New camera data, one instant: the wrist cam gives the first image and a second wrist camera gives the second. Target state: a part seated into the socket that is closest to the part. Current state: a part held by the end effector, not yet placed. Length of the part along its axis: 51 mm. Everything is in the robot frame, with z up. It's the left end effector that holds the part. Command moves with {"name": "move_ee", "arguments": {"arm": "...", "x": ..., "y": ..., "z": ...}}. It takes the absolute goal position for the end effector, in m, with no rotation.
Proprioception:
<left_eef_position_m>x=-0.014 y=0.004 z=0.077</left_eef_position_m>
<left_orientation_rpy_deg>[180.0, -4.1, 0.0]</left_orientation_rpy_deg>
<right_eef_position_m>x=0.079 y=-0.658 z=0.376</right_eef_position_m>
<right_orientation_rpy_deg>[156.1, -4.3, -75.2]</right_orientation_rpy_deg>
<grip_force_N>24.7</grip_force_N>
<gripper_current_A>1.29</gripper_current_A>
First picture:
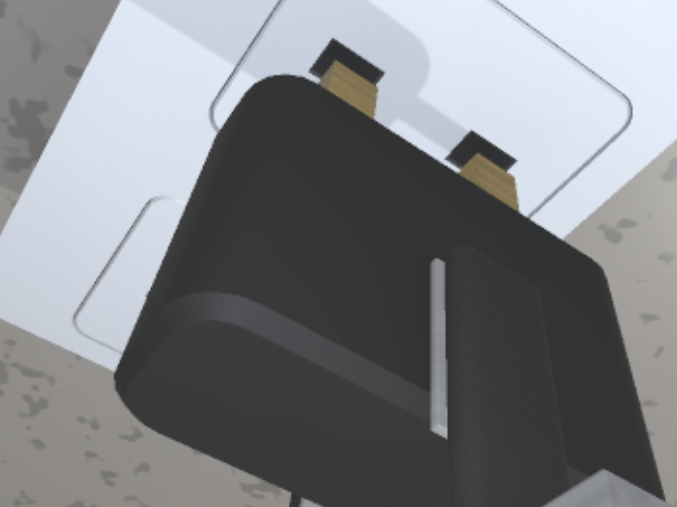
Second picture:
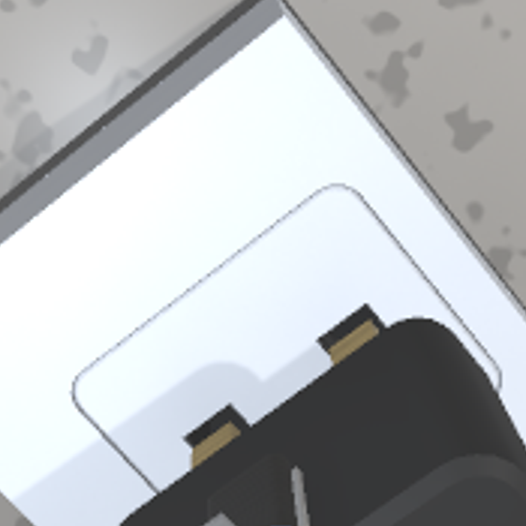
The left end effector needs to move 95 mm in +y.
{"name": "move_ee", "arguments": {"arm": "left", "x": -0.014, "y": 0.099, "z": 0.077}}
